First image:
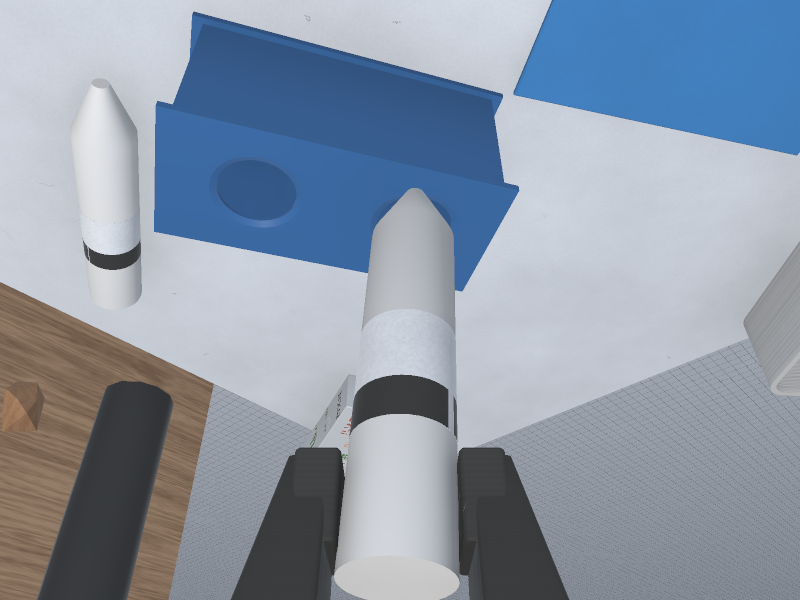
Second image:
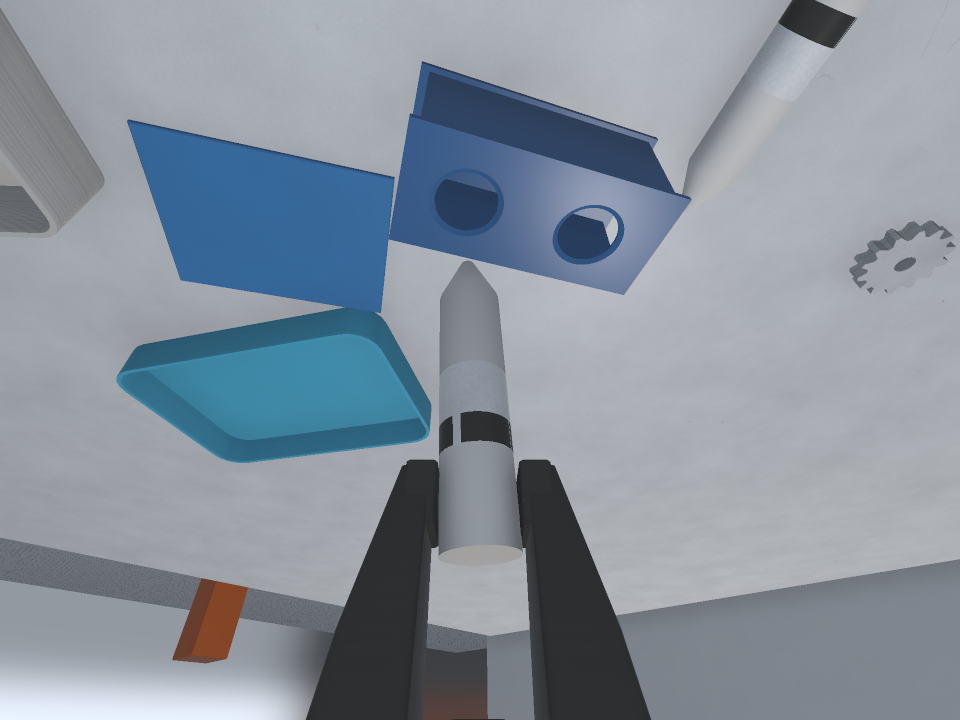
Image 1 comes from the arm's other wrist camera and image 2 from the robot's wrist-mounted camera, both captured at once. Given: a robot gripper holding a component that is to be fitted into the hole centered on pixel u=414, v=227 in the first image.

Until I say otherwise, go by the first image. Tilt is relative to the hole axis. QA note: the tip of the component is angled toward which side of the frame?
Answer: Right
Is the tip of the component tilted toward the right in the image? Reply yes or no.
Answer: yes
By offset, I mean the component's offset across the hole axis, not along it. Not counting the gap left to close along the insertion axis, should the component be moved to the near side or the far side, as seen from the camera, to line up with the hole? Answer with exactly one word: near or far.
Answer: far
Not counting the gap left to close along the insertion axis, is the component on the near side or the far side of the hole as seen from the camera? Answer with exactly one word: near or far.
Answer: near
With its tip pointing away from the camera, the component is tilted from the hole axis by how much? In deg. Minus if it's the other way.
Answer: 4
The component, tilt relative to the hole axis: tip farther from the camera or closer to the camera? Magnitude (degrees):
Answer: 4 deg farther
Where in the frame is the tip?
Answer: (415, 195)
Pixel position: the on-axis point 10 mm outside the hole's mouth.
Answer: (414, 250)
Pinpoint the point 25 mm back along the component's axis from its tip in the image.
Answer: (412, 254)
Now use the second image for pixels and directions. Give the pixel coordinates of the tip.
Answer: (467, 265)
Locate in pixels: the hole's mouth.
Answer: (466, 204)
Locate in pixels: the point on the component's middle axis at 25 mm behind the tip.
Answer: (469, 312)
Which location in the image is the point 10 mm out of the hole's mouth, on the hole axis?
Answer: (466, 219)
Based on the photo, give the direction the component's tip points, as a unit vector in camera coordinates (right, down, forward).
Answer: [-0.05, -0.81, 0.59]
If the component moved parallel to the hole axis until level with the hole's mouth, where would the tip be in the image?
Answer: (467, 251)
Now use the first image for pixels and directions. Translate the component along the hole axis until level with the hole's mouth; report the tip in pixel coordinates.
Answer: (414, 174)
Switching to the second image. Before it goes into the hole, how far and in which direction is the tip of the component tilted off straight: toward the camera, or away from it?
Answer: 4° toward the camera
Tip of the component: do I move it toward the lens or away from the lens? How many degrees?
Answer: Away from the lens, 4°
